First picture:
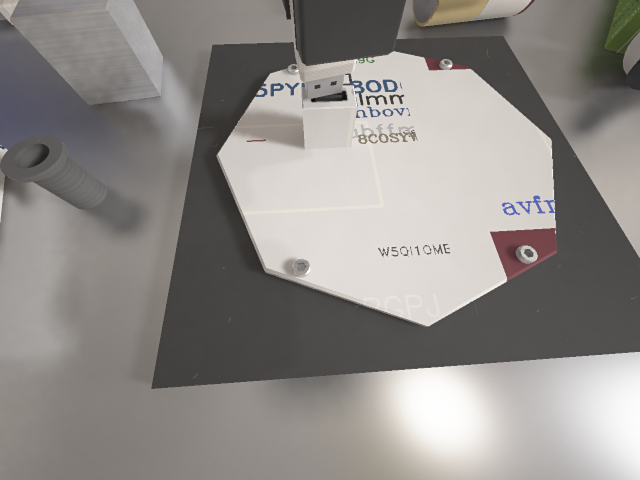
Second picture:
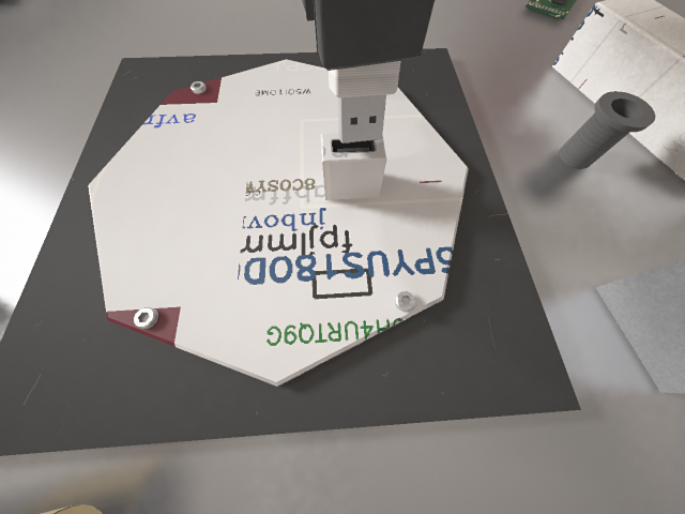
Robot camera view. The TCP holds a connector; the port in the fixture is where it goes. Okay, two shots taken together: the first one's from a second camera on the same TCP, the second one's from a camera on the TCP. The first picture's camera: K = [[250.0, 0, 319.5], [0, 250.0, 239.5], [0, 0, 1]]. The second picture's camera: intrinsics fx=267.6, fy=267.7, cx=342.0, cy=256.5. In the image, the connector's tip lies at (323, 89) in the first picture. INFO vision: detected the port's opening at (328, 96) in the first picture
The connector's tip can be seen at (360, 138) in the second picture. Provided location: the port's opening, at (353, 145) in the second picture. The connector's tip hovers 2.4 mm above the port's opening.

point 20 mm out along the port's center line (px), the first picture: (331, 28)
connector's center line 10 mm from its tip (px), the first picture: (324, 68)
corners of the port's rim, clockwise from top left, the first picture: (310, 92), (345, 90), (347, 100), (311, 102)
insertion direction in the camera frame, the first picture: [-0.01, 0.40, 0.92]
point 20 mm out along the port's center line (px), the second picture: (357, 77)
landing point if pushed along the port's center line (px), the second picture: (359, 145)
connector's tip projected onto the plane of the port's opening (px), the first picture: (323, 96)

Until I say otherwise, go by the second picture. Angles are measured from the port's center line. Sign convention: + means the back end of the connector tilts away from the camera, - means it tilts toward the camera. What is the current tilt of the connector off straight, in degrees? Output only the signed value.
+21

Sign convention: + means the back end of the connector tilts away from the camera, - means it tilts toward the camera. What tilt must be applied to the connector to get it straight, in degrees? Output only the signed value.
-21

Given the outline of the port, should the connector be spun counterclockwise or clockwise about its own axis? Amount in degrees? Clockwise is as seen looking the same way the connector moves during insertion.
clockwise, 9°

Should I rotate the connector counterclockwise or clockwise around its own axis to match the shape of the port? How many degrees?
clockwise, 9°
